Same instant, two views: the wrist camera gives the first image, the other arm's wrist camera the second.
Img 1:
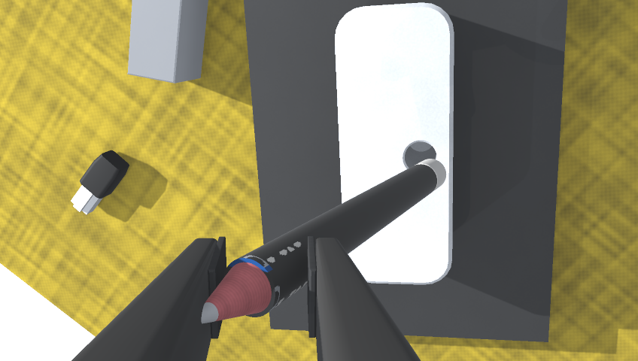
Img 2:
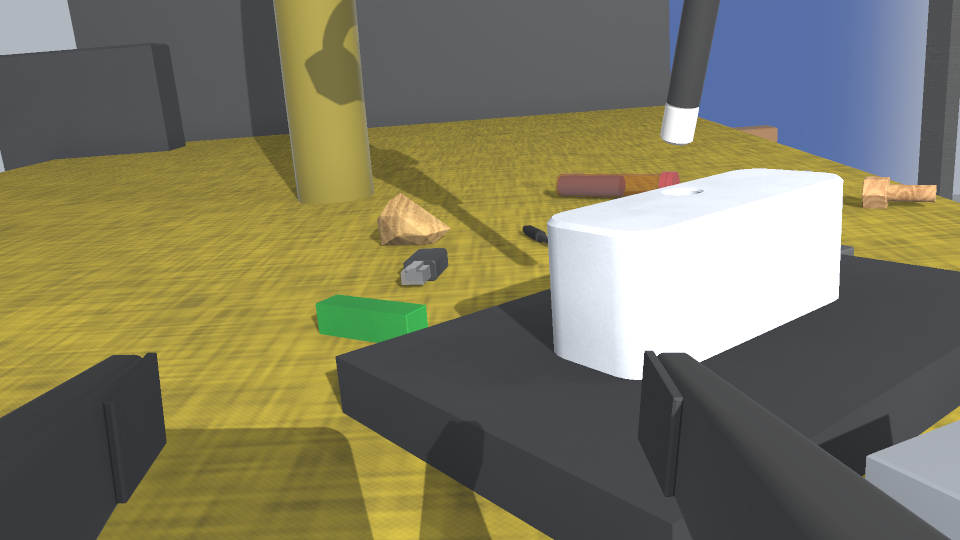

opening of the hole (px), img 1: (420, 157)
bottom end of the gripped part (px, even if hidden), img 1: (431, 173)
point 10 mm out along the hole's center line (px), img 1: (420, 163)
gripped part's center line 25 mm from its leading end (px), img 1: (410, 187)
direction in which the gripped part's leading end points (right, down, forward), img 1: [0.45, -0.18, 0.87]
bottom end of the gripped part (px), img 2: (676, 140)
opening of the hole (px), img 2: (682, 191)
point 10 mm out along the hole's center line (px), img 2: (681, 161)
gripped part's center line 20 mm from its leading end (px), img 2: (686, 81)
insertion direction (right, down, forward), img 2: [0.08, 0.96, 0.26]
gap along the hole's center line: 16.6 mm
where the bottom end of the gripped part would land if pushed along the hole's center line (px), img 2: (676, 189)
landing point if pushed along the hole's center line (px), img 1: (431, 162)
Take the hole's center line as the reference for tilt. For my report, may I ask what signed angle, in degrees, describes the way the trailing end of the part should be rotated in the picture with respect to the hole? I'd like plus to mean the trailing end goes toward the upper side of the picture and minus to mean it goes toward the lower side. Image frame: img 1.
-3°
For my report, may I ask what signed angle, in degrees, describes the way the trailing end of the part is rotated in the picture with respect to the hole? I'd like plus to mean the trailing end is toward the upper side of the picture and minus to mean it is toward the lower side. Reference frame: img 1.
+3°
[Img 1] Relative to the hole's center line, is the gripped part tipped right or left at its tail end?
left
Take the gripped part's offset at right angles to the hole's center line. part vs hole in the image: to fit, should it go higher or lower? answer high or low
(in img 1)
high
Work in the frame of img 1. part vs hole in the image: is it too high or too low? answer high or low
low
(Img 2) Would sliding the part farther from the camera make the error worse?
Yes
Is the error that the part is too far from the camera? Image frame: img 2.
Yes
